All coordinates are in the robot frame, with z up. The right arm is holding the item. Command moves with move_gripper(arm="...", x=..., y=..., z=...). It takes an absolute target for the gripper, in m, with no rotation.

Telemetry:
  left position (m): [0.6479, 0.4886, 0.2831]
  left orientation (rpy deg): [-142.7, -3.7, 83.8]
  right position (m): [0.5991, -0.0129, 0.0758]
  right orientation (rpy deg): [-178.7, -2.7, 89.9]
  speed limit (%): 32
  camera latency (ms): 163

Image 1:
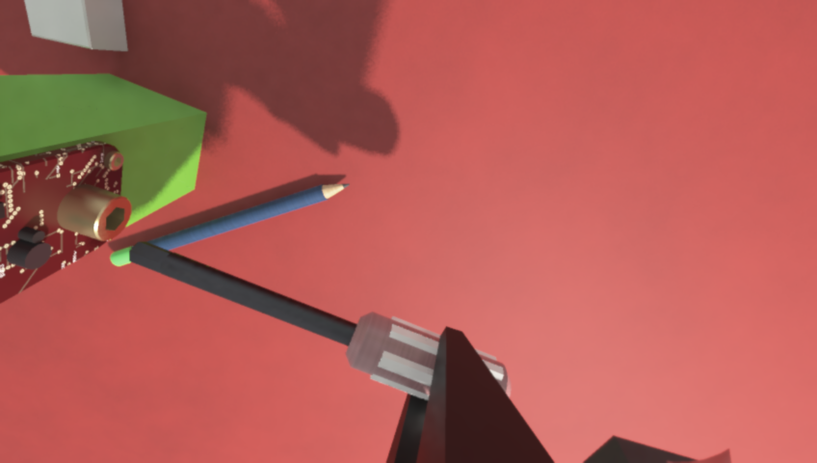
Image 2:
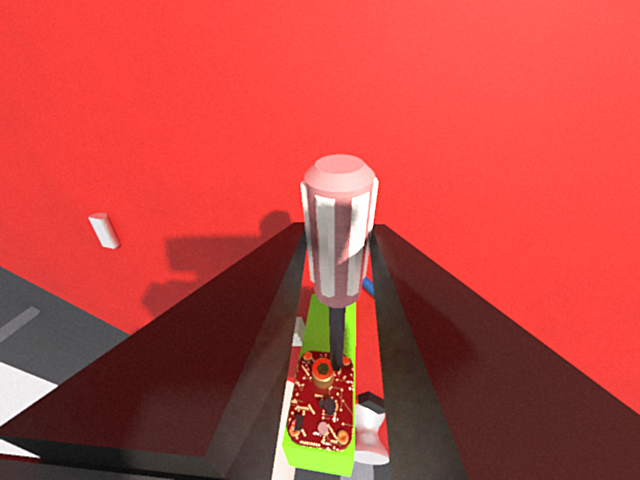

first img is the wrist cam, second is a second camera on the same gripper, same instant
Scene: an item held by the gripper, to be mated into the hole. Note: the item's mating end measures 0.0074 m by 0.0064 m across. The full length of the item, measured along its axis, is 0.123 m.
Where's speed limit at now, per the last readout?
32%
